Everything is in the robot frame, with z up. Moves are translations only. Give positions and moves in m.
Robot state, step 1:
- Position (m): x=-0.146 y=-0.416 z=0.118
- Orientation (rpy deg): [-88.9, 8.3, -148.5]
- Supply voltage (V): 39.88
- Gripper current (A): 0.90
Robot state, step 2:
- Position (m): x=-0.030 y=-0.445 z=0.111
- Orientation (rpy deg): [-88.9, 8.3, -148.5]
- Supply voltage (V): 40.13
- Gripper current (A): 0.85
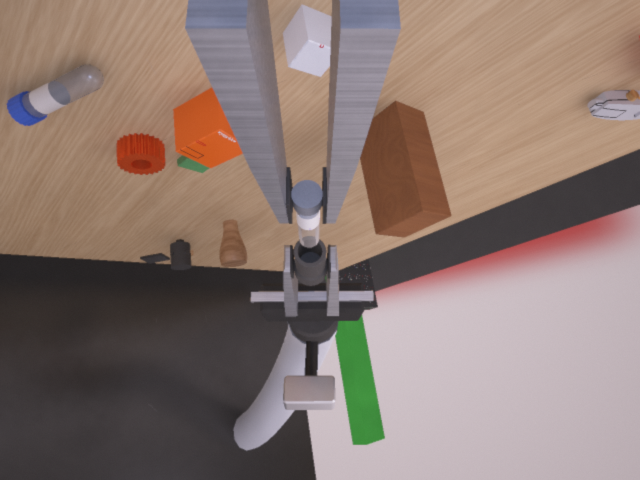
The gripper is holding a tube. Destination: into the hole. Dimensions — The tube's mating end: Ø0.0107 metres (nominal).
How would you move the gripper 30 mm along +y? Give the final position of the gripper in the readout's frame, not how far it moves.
x=-0.030 y=-0.415 z=0.111
